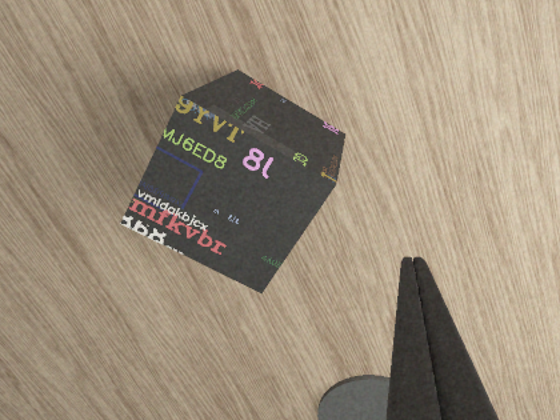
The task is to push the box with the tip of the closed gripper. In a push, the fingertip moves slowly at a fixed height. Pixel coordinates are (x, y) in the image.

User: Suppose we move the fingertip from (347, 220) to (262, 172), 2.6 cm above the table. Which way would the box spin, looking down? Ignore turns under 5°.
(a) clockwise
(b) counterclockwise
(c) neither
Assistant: c
